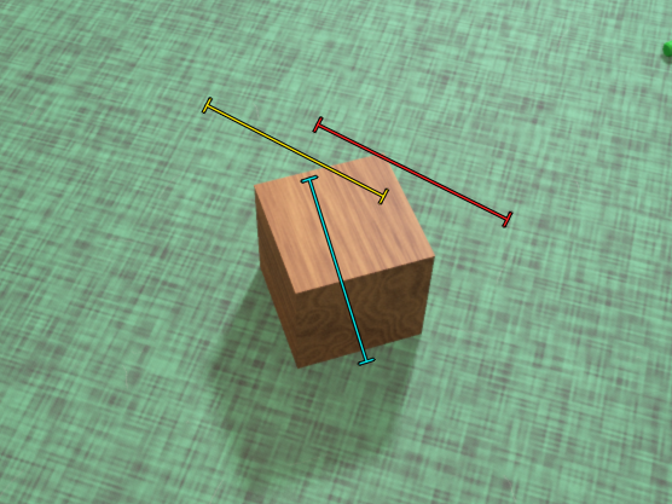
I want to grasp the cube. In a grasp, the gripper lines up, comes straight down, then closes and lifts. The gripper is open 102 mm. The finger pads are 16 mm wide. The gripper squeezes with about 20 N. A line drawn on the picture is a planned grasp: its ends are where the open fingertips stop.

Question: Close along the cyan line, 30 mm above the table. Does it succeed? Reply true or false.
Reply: true
